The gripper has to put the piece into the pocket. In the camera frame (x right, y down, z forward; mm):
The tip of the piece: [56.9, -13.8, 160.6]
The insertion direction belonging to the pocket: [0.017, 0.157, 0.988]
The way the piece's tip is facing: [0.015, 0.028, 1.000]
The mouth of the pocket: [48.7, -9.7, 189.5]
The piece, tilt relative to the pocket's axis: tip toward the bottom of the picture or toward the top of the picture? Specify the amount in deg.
Up, 7 degrees

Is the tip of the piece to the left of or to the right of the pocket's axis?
Right

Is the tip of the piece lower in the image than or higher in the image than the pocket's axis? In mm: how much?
Lower, 0.4 mm
